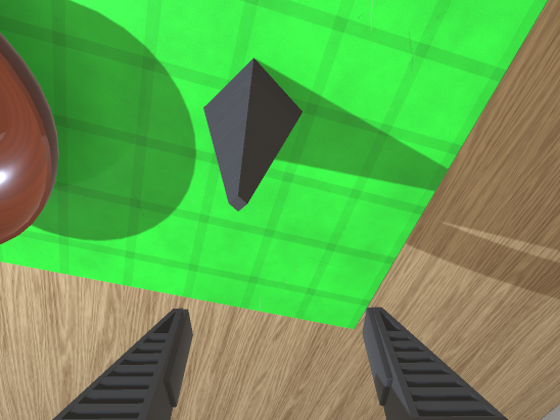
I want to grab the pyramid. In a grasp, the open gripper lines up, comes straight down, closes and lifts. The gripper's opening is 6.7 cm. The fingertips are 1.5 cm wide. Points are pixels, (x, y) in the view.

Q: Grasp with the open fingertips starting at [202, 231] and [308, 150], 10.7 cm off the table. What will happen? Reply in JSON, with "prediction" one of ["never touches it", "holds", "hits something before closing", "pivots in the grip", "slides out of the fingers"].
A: {"prediction": "holds"}
